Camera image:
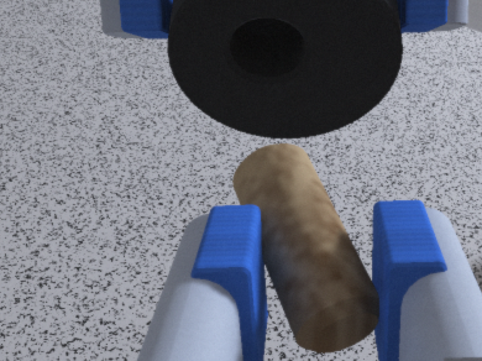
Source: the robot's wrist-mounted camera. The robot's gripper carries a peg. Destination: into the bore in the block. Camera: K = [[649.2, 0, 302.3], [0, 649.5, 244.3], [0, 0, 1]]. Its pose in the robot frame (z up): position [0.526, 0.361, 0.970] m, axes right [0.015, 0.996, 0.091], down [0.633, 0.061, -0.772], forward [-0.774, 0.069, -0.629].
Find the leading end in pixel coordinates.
(268, 166)
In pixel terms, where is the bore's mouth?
(267, 52)
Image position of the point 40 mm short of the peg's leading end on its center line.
(343, 330)
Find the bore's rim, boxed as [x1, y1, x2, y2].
[229, 22, 305, 80]
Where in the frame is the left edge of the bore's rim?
(229, 51)
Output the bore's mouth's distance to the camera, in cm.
15.4 cm
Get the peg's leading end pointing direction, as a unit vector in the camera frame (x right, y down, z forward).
[-0.35, -0.77, 0.53]
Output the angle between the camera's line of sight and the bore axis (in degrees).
42 degrees
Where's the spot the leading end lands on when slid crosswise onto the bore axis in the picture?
(265, 159)
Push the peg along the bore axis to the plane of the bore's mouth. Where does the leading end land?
(269, 60)
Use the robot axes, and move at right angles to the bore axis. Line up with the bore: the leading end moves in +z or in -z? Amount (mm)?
+z, 2 mm
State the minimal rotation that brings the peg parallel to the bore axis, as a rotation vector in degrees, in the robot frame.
[-7, 5, -18]
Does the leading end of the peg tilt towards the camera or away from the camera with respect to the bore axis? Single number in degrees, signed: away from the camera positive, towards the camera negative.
4
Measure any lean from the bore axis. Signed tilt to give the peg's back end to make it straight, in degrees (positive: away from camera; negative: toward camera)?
+4°
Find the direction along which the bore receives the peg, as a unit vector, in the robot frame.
[-0.94, -0.03, 0.33]
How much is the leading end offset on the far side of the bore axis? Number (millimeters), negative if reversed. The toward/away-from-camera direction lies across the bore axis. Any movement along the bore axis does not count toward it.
2
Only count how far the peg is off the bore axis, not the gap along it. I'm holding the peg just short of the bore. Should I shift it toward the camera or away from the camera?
I should shift it toward the camera.
